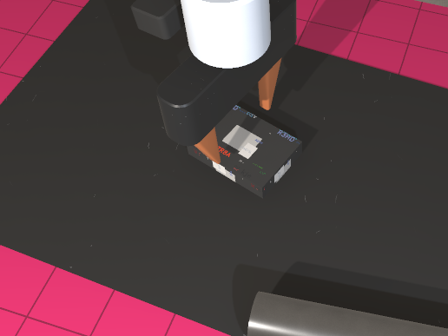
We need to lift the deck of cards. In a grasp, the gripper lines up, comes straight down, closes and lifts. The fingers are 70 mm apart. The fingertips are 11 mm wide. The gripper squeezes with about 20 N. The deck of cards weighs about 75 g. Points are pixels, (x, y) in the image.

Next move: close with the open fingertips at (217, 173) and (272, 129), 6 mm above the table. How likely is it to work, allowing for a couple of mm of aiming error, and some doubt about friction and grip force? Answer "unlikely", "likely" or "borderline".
likely
